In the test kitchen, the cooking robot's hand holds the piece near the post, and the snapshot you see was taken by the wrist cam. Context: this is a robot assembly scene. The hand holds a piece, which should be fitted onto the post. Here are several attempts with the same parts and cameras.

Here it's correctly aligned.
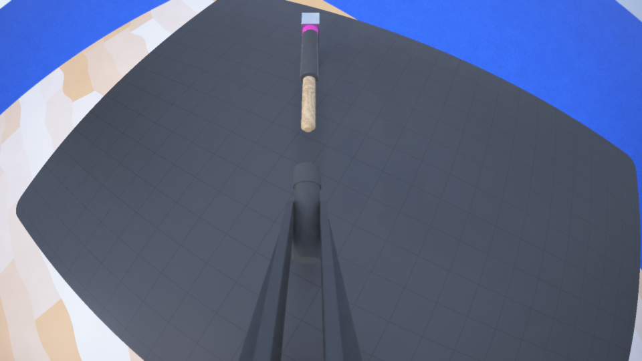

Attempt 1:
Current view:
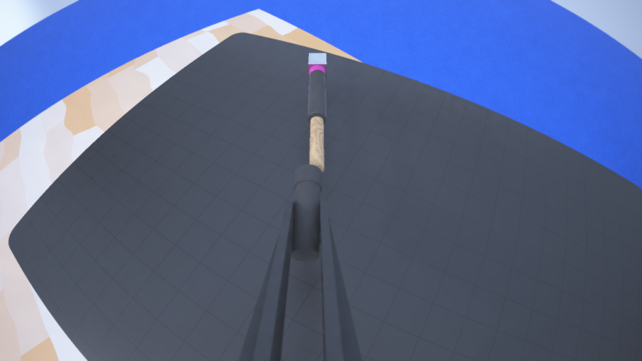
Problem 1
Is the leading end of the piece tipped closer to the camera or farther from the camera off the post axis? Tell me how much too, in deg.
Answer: Farther, 1°
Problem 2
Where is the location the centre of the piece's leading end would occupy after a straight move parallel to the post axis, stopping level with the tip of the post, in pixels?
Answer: (308, 170)
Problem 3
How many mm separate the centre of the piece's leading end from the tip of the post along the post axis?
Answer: 2 mm

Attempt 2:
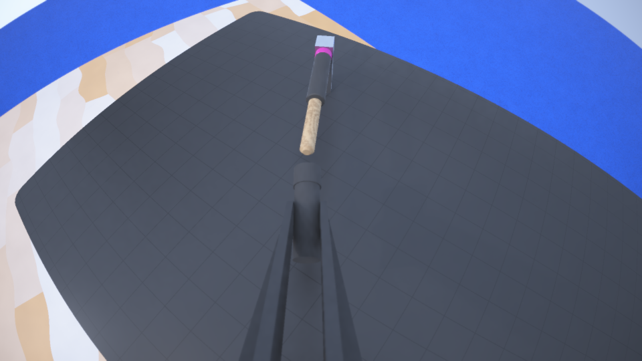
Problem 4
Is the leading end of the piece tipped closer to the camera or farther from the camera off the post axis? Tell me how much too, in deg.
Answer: Closer, 5°
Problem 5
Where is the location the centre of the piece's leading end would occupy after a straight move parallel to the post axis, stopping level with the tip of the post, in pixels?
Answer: (309, 153)
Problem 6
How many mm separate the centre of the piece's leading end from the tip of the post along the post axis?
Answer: 12 mm

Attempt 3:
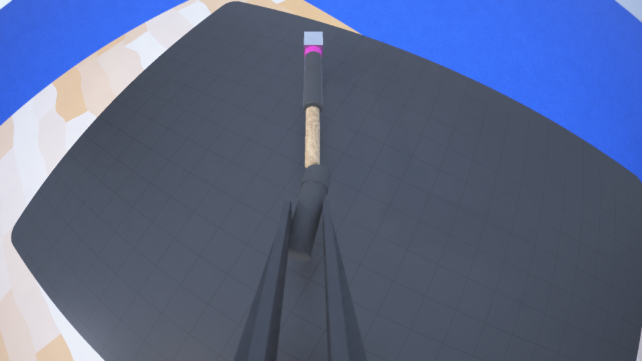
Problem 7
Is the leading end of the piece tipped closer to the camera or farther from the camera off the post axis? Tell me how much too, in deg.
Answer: Farther, 9°
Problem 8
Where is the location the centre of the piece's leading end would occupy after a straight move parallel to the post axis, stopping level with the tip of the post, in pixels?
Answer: (318, 169)
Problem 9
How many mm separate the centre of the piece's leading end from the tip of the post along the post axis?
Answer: 2 mm

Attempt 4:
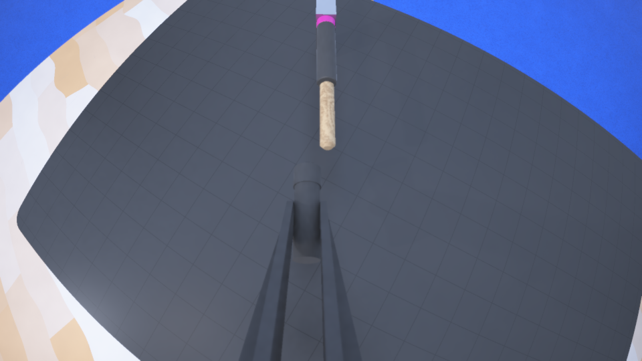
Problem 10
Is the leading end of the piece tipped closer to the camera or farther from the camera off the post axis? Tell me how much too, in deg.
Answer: Farther, 8°
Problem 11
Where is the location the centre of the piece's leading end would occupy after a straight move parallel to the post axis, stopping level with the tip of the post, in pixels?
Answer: (307, 153)
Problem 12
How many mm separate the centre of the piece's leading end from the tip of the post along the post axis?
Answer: 10 mm

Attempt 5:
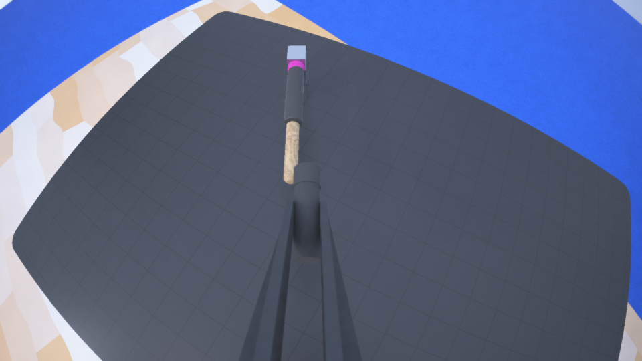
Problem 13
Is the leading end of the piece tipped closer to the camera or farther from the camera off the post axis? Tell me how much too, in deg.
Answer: 0°
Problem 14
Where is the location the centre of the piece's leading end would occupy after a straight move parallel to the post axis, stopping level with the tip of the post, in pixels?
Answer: (307, 168)
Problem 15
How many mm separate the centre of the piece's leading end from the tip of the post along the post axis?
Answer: 1 mm

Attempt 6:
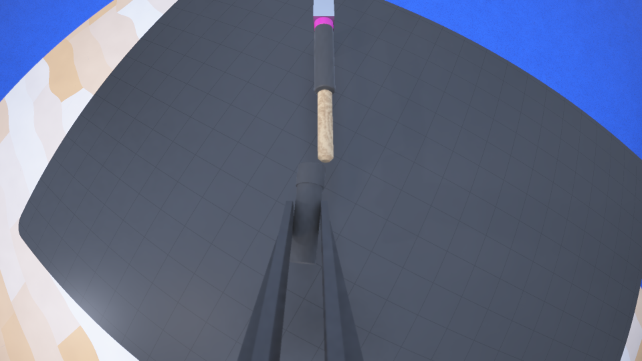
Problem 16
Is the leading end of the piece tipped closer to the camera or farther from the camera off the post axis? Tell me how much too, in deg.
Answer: 0°
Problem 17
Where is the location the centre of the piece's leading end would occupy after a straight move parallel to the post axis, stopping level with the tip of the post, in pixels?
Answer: (312, 162)
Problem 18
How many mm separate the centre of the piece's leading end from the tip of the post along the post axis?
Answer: 3 mm

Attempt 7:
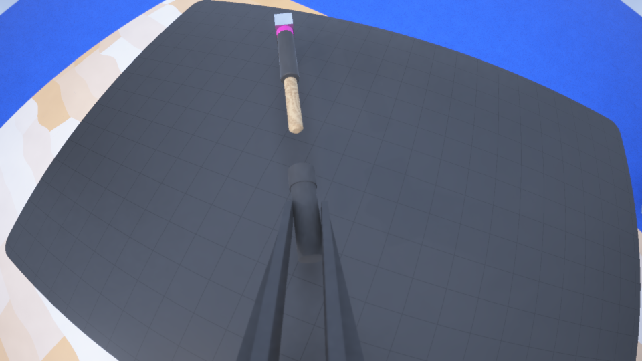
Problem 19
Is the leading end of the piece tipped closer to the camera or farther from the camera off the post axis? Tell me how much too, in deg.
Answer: Farther, 2°
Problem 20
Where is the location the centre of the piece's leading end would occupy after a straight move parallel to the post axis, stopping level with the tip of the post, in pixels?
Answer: (296, 135)
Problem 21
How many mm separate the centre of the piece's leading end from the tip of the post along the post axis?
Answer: 26 mm
